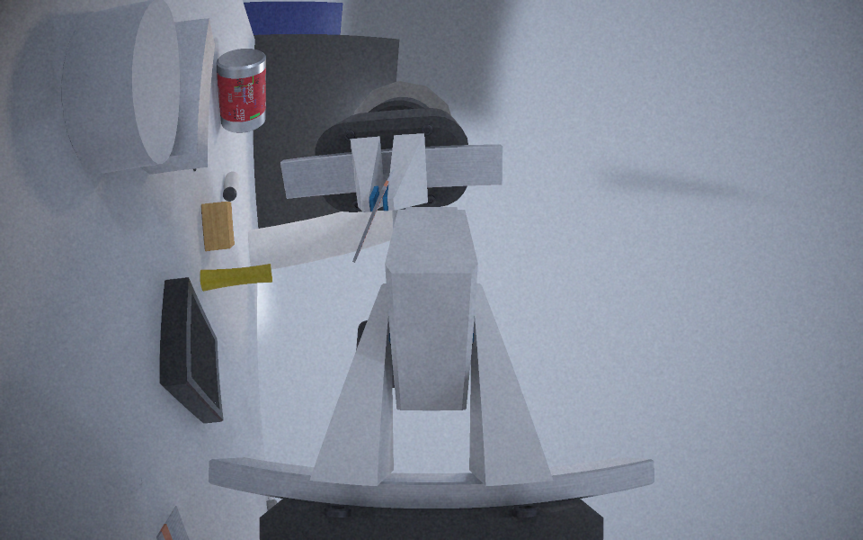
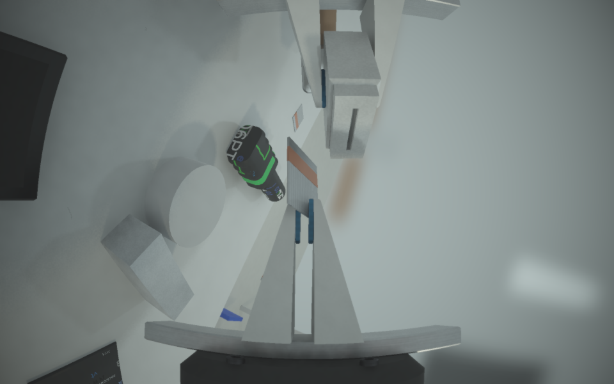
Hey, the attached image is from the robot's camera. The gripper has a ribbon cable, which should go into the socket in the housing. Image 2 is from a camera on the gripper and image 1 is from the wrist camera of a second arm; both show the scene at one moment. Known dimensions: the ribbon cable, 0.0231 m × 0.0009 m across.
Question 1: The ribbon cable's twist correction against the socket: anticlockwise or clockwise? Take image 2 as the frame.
The twist correction is clockwise.
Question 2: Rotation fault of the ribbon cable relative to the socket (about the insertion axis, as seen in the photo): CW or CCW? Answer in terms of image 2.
CCW
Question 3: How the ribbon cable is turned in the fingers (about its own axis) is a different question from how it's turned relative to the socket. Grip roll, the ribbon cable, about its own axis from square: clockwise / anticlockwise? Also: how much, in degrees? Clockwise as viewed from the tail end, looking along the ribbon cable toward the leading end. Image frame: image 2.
anticlockwise, 27°
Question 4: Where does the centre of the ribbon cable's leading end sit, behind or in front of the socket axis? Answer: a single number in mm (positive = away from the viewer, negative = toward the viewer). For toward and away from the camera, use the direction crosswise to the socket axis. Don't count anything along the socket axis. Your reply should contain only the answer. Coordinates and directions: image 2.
10.6
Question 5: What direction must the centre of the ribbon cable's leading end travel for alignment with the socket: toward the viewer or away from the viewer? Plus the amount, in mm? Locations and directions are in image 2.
toward, 10.6 mm
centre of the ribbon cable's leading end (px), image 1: [367, 227]
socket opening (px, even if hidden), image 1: [431, 267]
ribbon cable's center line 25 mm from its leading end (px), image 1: [380, 200]
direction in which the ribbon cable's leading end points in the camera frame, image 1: [-0.01, 0.46, -0.89]
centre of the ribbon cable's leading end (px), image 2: [303, 152]
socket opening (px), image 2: [351, 131]
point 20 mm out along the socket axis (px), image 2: [357, 183]
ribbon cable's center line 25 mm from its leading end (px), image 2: [304, 214]
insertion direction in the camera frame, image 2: [-0.01, -0.91, 0.42]
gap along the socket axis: 0.8 mm
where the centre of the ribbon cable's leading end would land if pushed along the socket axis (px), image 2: [303, 151]
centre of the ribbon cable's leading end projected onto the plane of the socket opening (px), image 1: [367, 228]
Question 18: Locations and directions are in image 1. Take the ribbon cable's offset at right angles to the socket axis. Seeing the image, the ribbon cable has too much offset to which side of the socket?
The left
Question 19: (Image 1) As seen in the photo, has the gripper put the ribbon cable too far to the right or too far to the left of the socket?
It has put it too far to the left.
